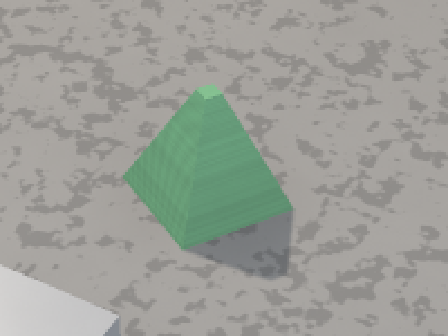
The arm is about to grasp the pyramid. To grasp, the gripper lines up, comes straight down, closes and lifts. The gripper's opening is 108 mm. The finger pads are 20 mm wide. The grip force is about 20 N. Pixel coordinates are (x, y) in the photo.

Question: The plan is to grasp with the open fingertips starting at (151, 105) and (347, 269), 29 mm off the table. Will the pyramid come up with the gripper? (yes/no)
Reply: yes
